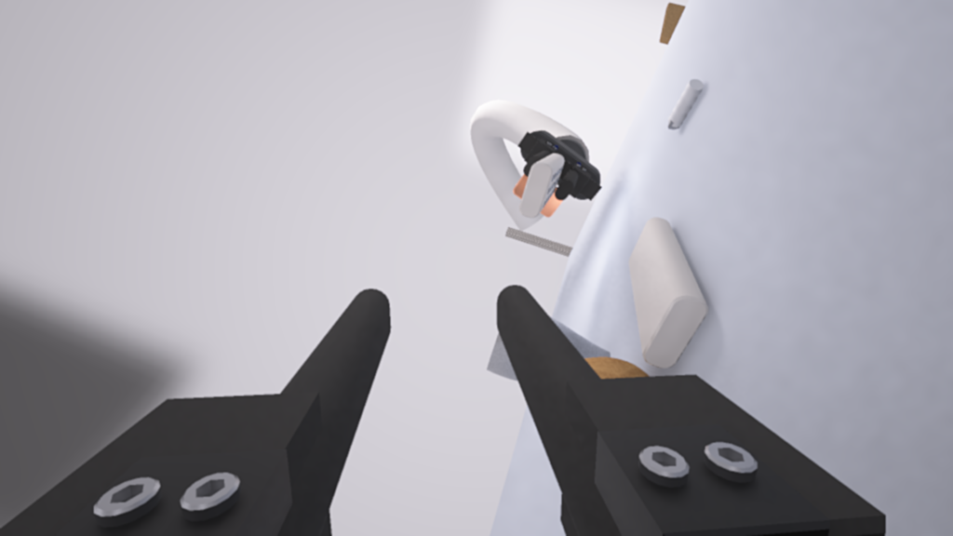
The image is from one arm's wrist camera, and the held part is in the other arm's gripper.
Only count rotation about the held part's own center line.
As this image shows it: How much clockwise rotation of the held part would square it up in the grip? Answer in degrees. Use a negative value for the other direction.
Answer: 19
